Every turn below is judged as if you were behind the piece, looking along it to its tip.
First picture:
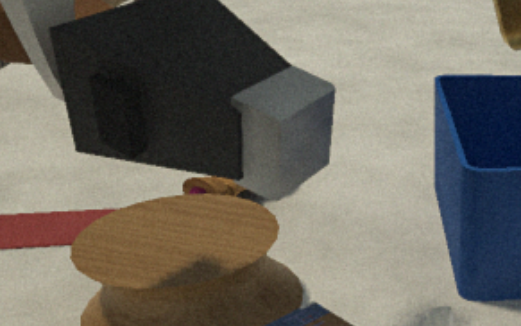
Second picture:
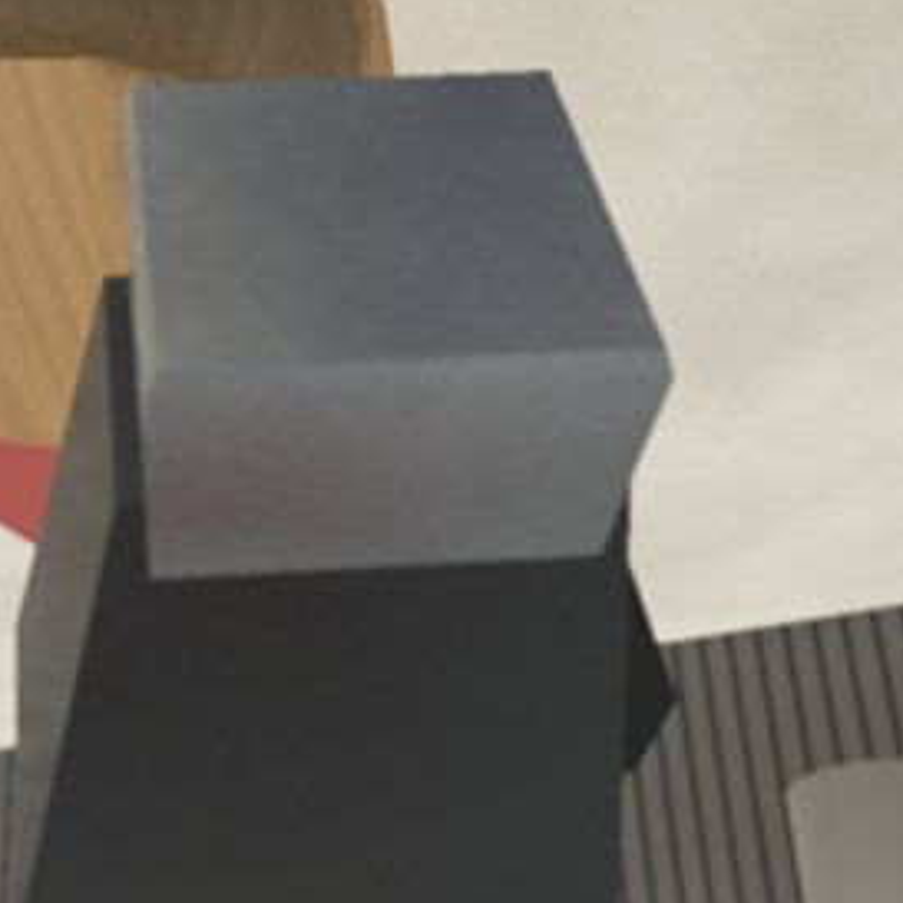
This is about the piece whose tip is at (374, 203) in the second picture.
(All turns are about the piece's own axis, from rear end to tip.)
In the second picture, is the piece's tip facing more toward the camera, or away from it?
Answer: toward
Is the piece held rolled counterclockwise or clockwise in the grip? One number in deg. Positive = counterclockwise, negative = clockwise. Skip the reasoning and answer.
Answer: -4
